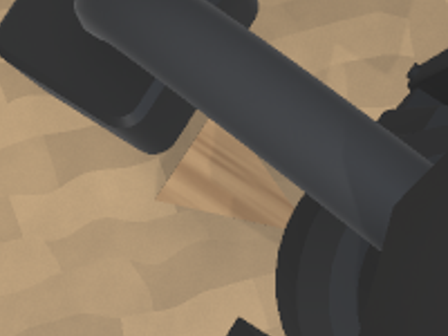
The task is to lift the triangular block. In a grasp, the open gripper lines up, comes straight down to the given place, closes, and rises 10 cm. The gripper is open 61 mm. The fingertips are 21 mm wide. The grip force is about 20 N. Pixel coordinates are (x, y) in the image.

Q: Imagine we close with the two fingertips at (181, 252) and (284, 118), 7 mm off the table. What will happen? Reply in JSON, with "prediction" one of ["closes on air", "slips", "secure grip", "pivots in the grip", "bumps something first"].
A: {"prediction": "secure grip"}
